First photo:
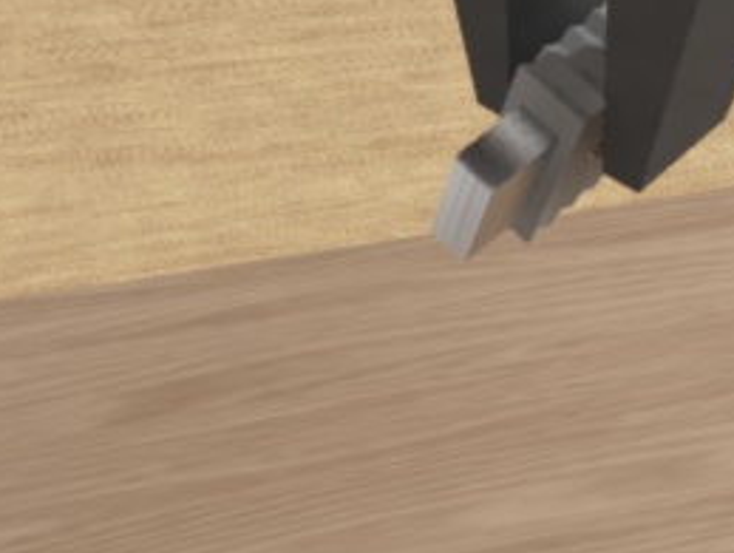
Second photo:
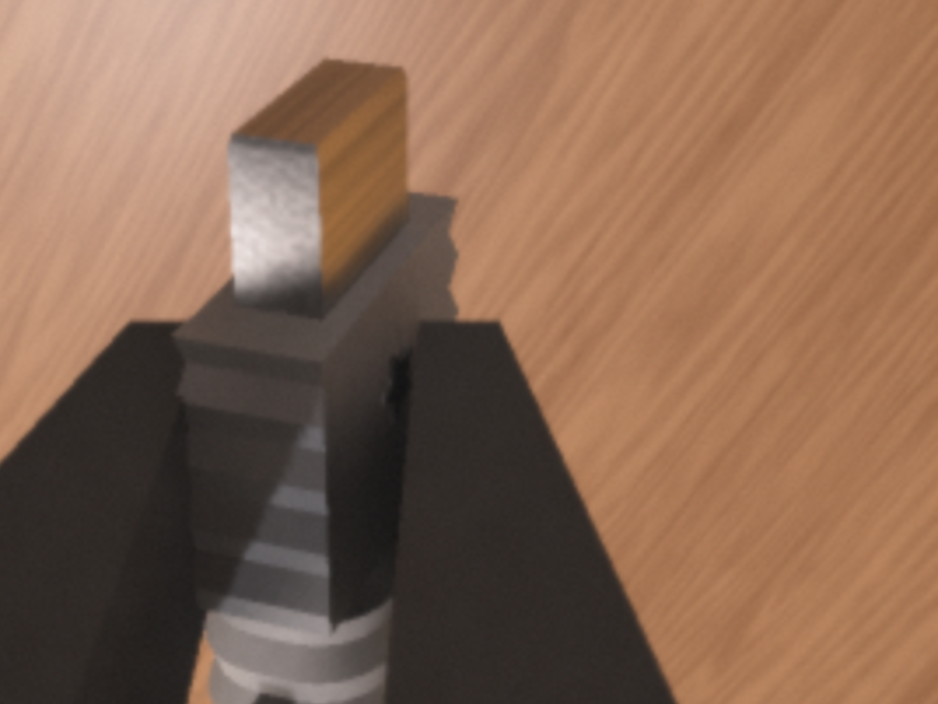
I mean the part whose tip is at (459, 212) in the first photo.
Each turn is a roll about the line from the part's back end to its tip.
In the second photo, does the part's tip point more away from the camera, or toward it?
Toward
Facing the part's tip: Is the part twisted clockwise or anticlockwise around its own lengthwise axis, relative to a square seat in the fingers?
Clockwise
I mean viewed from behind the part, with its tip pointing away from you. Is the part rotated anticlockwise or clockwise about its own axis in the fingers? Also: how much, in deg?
Anticlockwise, 18°
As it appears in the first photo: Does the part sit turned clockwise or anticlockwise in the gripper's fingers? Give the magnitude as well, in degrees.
Clockwise, 18°
